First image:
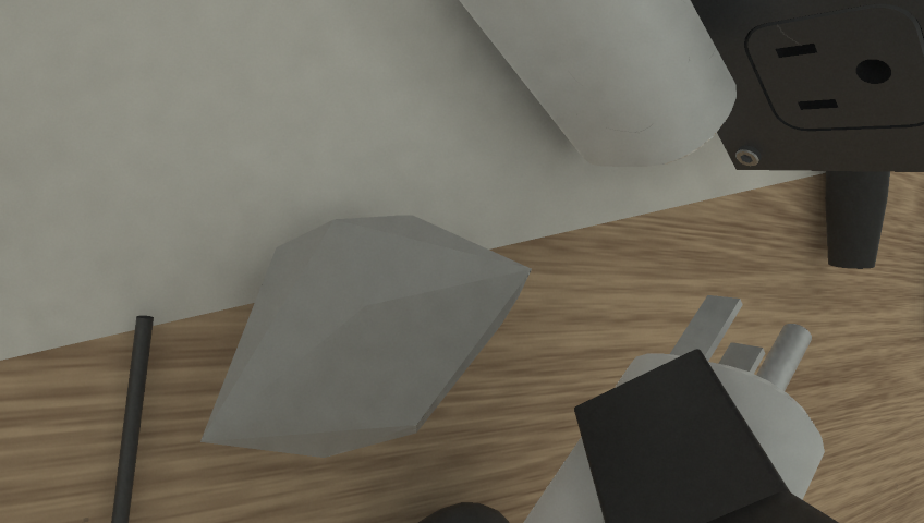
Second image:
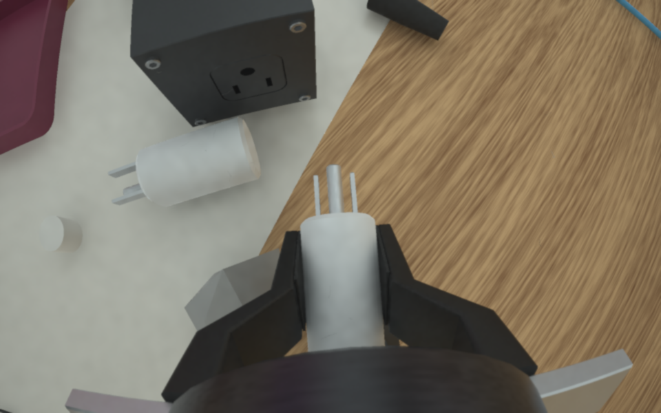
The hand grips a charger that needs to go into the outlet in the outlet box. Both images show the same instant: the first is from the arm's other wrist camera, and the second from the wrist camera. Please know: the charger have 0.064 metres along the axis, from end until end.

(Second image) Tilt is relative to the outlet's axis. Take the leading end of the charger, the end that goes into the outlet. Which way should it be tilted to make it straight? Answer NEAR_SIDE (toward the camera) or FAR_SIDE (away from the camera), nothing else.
NEAR_SIDE

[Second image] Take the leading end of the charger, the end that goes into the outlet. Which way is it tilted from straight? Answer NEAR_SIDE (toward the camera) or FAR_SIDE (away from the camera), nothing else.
FAR_SIDE

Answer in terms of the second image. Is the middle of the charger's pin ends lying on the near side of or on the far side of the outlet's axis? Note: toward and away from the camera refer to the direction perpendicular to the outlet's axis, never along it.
far side

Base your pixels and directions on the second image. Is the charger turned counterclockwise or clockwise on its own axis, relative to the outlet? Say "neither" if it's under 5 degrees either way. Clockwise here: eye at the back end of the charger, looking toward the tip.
neither

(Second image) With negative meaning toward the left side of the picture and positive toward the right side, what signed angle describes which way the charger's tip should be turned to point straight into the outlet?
-9°

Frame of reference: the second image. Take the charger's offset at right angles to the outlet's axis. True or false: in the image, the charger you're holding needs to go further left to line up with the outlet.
True

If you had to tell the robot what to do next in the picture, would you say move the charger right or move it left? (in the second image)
I'd say move it left.
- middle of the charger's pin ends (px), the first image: (764, 326)
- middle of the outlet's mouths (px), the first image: (836, 75)
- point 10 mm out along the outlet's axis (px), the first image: (813, 115)
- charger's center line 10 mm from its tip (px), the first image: (740, 368)
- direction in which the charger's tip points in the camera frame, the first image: [0.61, -0.66, 0.43]
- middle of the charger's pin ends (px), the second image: (333, 171)
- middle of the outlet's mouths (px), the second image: (250, 79)
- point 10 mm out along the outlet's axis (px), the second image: (254, 103)
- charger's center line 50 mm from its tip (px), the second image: (344, 320)
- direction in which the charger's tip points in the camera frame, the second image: [-0.07, -0.97, 0.21]
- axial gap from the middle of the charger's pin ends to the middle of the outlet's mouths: 0.040 m
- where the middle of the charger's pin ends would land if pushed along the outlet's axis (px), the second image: (309, 71)
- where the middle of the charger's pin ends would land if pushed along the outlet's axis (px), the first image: (850, 163)
